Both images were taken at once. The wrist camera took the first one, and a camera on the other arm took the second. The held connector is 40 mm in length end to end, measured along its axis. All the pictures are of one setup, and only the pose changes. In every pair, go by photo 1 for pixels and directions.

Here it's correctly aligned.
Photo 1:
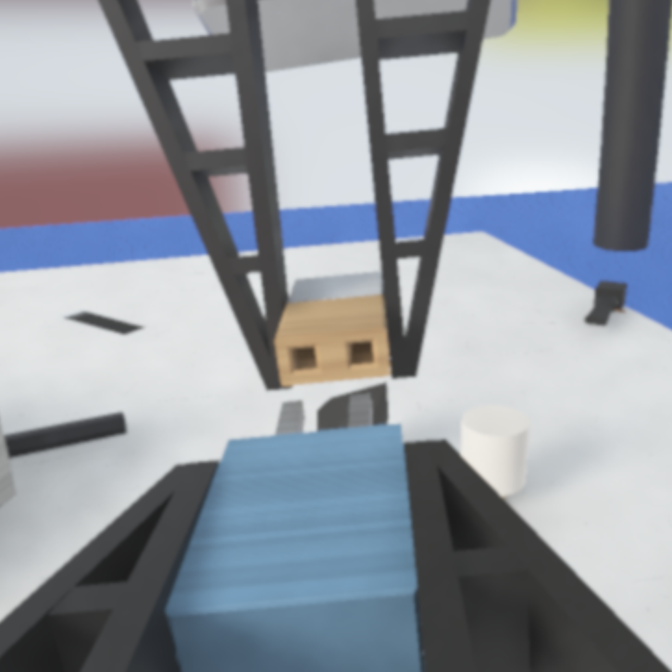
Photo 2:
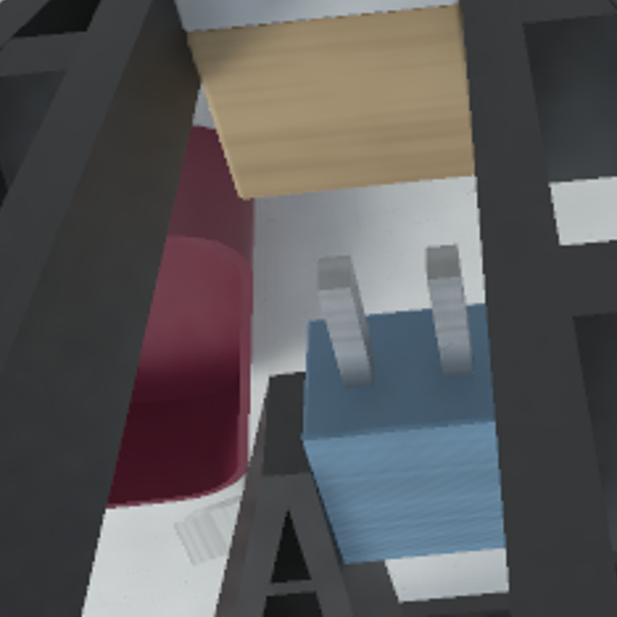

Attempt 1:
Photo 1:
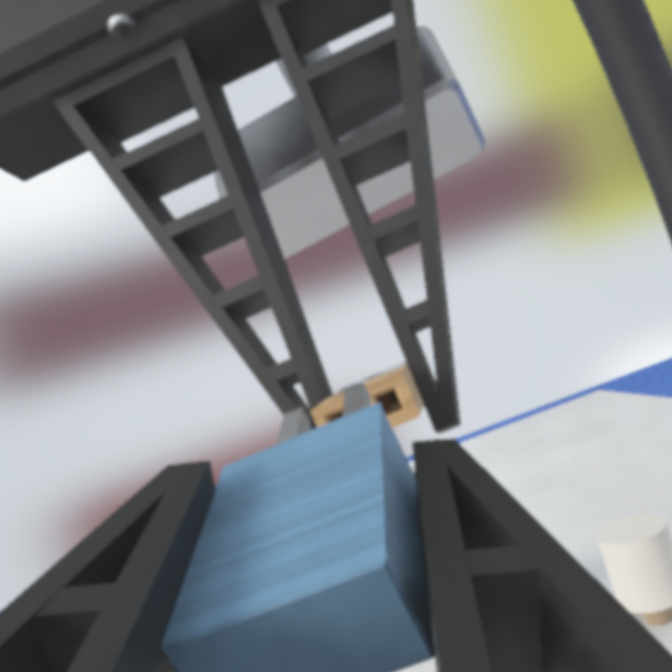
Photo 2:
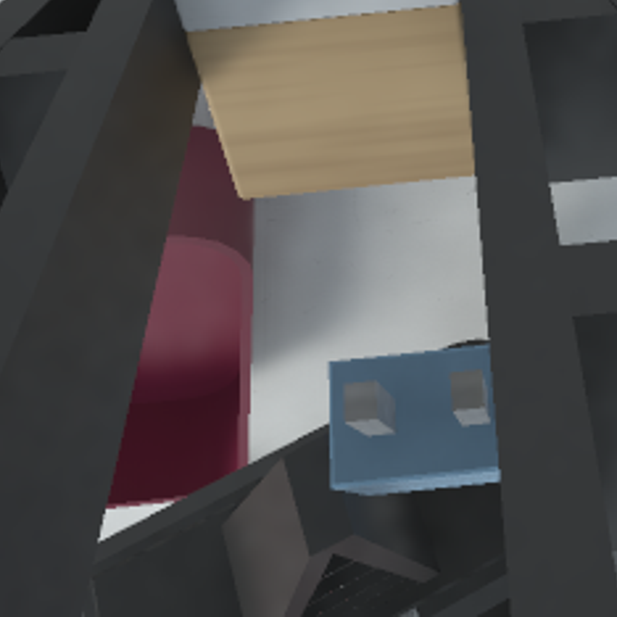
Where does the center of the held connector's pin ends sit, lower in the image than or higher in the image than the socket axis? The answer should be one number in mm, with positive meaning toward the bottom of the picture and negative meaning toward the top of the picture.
-4.6

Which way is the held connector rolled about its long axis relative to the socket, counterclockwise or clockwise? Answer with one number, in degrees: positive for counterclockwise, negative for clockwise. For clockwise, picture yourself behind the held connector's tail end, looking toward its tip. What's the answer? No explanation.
-0.3

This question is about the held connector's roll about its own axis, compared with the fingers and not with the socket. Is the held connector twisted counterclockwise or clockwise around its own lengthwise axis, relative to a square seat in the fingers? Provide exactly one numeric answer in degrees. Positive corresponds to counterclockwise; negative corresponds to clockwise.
18.5

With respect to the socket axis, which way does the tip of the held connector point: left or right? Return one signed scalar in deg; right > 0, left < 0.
-7.2

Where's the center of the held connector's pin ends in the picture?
[327, 406]

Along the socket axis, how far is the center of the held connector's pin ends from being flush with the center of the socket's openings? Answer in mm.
25.3 mm

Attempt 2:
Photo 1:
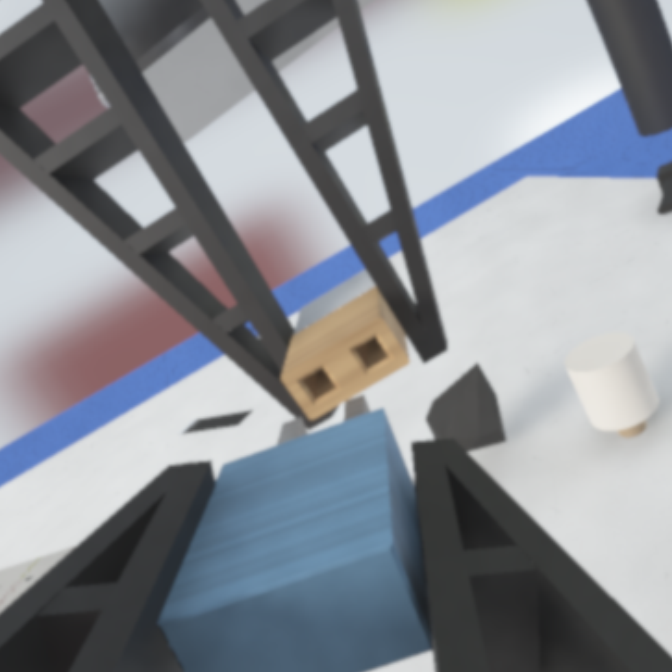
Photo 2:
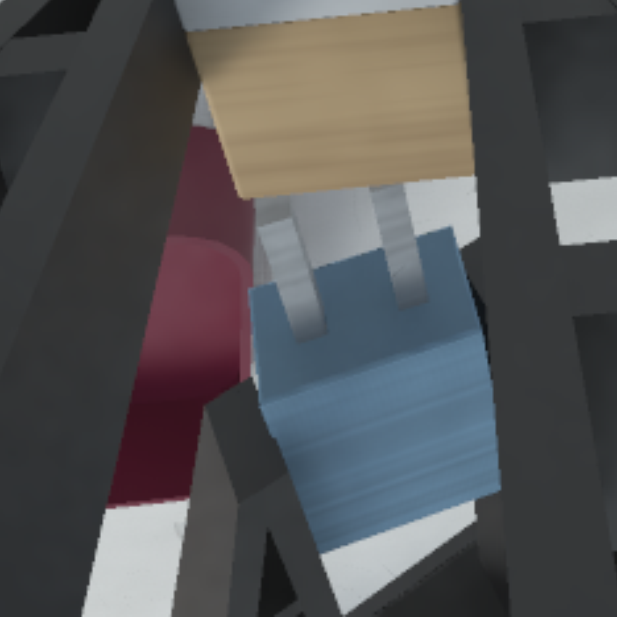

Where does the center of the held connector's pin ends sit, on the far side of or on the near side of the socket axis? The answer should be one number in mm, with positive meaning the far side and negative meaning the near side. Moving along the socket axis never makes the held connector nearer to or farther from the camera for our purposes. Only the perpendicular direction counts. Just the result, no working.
3.2

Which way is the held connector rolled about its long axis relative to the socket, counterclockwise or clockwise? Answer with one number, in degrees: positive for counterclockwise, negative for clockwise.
-11.5

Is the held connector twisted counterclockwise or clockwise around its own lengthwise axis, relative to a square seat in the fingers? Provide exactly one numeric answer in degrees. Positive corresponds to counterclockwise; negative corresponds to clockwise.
14.9

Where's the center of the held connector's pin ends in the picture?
[326, 417]

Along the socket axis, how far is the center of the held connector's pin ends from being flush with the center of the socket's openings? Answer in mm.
8.1 mm
